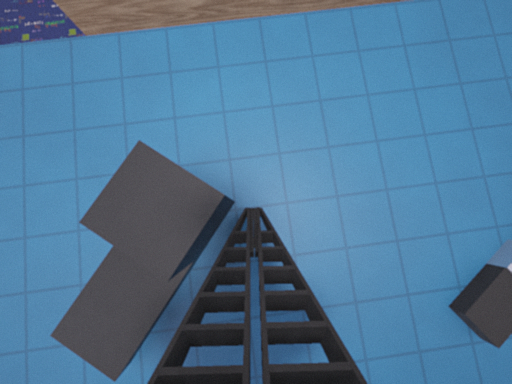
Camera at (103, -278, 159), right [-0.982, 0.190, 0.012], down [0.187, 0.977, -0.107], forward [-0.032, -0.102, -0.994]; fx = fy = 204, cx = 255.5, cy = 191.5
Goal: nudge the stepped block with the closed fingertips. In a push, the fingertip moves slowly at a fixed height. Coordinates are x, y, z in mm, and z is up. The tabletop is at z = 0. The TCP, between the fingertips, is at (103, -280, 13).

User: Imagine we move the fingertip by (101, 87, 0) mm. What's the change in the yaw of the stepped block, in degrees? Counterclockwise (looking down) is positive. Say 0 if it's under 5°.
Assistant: 0

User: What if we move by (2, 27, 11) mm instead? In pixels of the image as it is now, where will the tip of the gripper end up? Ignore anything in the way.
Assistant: (257, 251)
